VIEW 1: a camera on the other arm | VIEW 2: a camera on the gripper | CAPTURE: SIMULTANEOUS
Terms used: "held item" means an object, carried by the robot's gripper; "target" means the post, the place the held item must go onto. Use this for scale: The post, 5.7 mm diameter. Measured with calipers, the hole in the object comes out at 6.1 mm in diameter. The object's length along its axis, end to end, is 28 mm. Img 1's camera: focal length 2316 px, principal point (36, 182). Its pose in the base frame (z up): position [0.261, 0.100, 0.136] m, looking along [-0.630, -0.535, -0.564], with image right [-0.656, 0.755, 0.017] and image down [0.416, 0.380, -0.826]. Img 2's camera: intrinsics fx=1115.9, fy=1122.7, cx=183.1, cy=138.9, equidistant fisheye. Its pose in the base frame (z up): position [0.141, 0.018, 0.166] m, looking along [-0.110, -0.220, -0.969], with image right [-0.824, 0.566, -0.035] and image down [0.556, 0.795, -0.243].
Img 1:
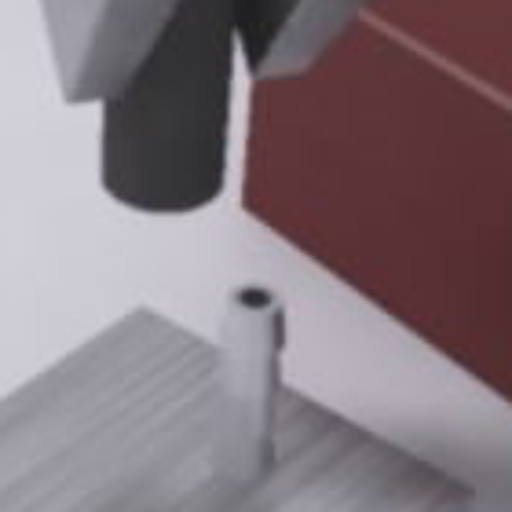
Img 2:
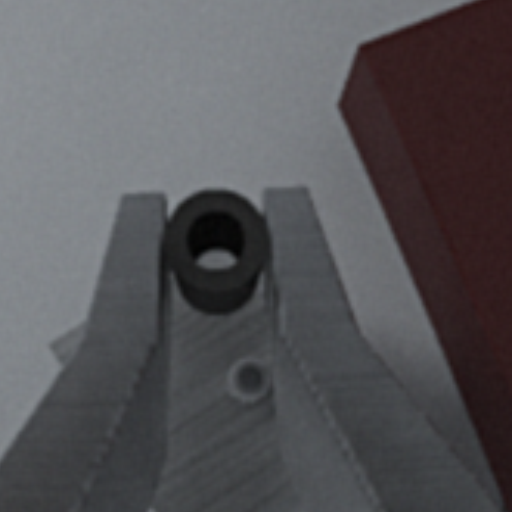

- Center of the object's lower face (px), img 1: (162, 180)
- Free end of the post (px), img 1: (255, 298)
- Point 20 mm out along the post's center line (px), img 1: (273, 89)
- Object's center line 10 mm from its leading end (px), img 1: (168, 79)
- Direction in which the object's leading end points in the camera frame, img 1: [-0.02, 0.83, 0.56]
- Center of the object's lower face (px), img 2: (217, 274)
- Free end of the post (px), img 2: (250, 378)
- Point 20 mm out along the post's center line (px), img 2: (254, 372)
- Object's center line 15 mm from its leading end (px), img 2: (216, 257)
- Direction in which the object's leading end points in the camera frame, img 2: [0.03, 0.24, 0.97]
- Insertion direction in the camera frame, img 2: [0.03, 0.24, 0.97]
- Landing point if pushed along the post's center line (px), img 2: (217, 277)
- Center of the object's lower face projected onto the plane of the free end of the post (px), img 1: (160, 215)

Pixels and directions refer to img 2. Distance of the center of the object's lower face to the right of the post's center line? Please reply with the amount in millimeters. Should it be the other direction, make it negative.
-4.1

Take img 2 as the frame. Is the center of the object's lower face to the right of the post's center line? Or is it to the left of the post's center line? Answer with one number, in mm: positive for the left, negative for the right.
4.1

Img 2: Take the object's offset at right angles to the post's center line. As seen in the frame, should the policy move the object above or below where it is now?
Below

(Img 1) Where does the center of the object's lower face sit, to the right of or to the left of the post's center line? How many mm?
8.4 mm left
